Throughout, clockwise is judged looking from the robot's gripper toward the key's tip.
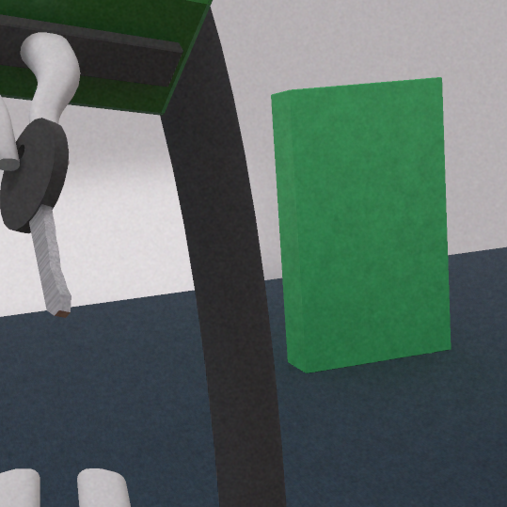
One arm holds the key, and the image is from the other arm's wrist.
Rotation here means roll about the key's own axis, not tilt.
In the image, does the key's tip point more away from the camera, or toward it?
Toward

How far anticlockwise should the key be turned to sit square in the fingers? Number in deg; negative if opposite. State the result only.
-16

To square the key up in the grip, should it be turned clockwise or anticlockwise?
Clockwise
